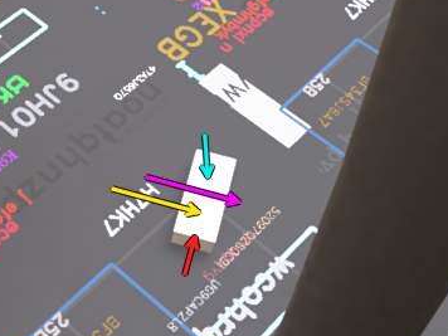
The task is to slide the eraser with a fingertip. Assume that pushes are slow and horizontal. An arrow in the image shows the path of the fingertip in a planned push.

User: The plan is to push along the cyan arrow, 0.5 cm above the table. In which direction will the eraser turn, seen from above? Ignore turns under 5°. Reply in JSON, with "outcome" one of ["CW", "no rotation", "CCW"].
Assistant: {"outcome": "no rotation"}
